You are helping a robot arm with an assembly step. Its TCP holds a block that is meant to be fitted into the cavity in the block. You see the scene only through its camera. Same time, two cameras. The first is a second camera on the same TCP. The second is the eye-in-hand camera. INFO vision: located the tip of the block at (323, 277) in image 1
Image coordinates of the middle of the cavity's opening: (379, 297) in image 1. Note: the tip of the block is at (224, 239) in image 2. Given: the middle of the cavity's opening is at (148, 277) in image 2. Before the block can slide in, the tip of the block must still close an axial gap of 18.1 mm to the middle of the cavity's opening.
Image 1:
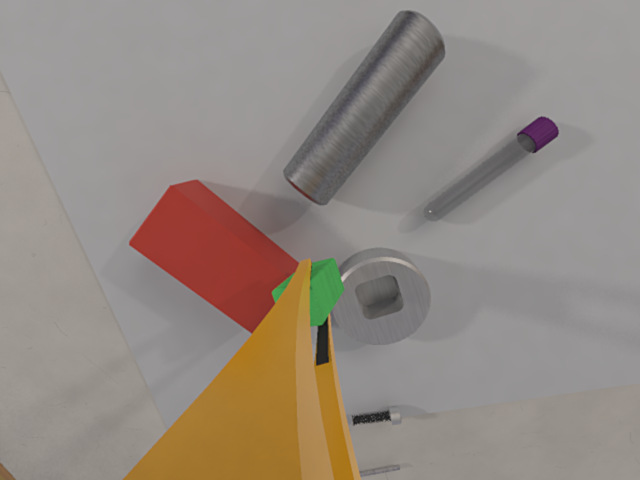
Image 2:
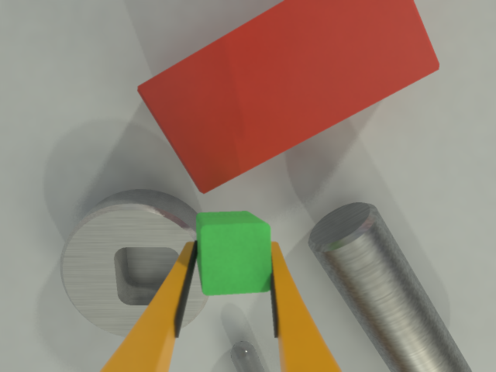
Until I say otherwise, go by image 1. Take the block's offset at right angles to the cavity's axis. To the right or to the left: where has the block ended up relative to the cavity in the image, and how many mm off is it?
To the left, 29 mm

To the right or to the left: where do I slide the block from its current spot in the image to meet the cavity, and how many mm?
To the right, 29 mm

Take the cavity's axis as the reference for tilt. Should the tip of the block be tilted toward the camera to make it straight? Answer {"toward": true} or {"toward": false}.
{"toward": true}

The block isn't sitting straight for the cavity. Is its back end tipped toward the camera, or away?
Toward

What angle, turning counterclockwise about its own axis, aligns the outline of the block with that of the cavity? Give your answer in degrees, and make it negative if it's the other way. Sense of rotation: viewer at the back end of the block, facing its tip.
0

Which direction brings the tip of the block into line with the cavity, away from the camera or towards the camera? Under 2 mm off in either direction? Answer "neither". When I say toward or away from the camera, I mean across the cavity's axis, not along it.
Away

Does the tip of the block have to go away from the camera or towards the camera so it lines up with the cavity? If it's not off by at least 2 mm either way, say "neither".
Away

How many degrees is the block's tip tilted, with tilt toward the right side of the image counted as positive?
17°

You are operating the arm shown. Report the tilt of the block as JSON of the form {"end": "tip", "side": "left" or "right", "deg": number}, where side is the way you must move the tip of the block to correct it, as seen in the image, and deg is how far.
{"end": "tip", "side": "left", "deg": 17}
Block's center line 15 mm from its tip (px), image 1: (313, 288)
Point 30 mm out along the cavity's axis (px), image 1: (389, 326)
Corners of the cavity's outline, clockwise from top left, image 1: (352, 285), (394, 272), (405, 309), (365, 321)
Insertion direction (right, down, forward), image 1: [0.00, -0.31, 0.95]
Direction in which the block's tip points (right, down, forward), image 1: [0.31, -0.25, 0.92]
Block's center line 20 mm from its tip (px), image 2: (230, 249)
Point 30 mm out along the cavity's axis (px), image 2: (129, 322)
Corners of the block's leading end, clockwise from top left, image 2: (195, 212), (250, 210), (251, 264), (197, 267)
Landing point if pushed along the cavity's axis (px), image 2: (226, 218)
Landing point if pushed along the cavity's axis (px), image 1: (323, 264)

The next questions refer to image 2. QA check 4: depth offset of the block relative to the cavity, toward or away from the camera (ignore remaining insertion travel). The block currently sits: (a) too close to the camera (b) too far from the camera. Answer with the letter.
a
